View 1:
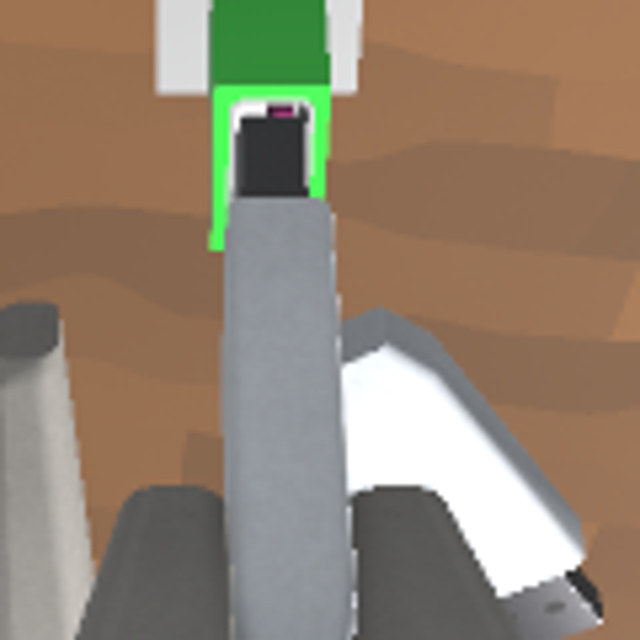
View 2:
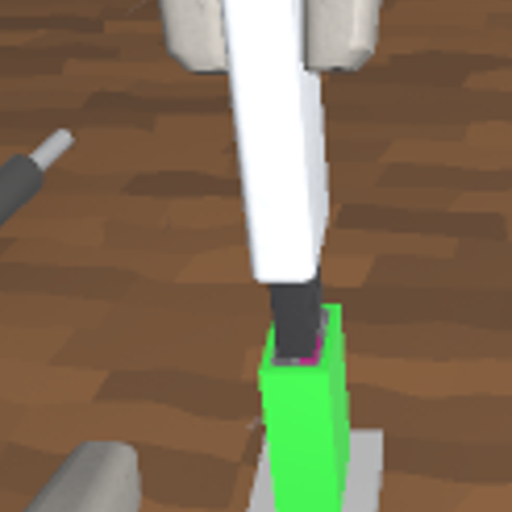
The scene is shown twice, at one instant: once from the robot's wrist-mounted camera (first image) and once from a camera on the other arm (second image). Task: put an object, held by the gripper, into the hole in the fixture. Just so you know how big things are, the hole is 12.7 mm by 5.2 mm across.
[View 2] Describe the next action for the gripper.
It's lined up and straight, so push it straight in.
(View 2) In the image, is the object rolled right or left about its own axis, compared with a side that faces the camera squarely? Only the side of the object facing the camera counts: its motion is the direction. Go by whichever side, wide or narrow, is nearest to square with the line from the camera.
left
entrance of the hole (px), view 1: (269, 171)
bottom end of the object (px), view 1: (269, 176)
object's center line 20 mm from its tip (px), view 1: (277, 374)
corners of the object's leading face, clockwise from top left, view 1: (241, 112), (304, 112), (297, 236), (237, 236)
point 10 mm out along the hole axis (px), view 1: (273, 266)
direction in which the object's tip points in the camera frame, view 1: [0.00, -0.78, 0.62]
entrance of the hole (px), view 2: (301, 336)
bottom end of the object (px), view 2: (300, 332)
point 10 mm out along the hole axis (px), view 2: (294, 265)
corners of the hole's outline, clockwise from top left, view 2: (286, 310), (327, 310), (316, 365), (273, 365)
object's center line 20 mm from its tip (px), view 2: (286, 182)
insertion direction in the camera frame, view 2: [0.04, 0.78, 0.62]
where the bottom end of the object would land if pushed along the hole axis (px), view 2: (301, 336)
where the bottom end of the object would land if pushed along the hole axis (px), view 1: (269, 171)
